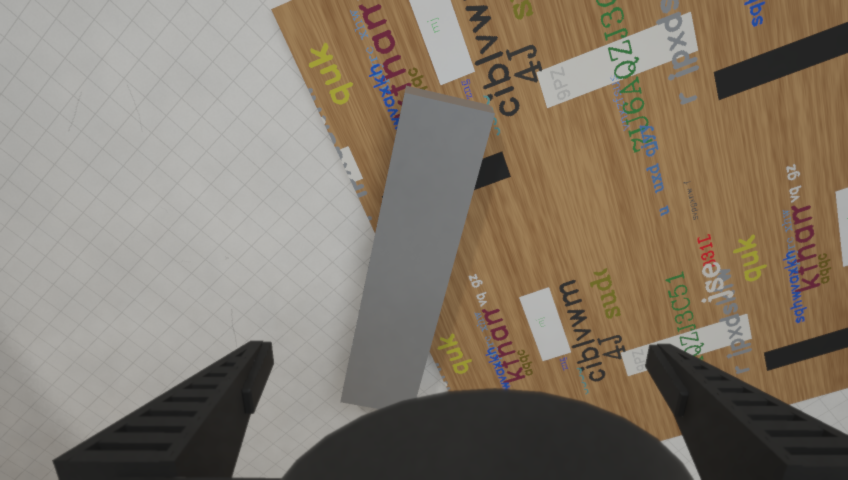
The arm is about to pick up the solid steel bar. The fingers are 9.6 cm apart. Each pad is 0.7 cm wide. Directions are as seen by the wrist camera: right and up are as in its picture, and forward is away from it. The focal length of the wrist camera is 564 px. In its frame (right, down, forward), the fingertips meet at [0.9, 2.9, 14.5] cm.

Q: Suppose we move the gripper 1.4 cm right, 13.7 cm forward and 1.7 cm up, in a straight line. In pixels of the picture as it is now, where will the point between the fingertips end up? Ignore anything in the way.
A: [471, 265]

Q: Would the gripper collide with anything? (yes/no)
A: no

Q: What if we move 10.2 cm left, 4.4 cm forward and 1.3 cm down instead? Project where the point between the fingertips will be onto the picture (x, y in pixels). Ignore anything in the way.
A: [147, 365]

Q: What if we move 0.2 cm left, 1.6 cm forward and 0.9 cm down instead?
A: [450, 374]
